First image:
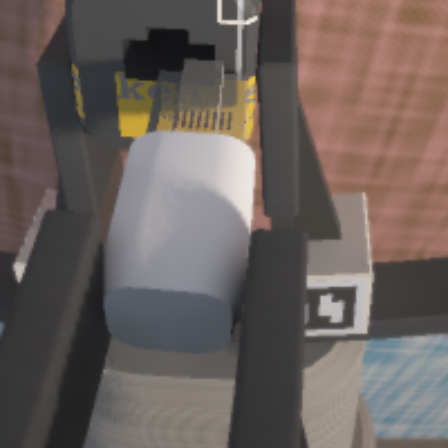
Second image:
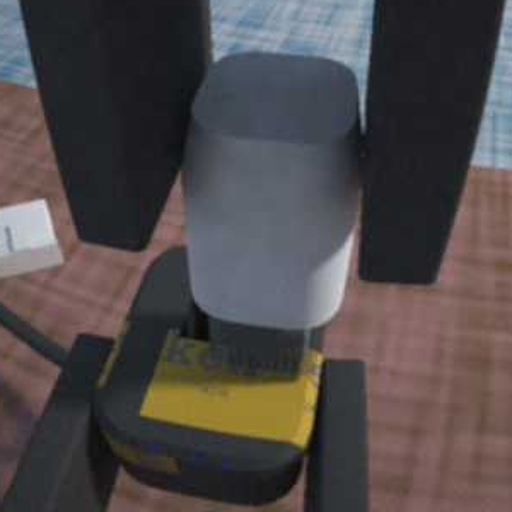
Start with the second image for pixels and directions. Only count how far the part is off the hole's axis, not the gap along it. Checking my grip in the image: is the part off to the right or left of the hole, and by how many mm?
Right, 4.0 mm
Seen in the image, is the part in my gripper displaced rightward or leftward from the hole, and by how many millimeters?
Rightward, 4.0 mm
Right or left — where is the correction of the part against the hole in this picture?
Left
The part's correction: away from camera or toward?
Away from the camera.
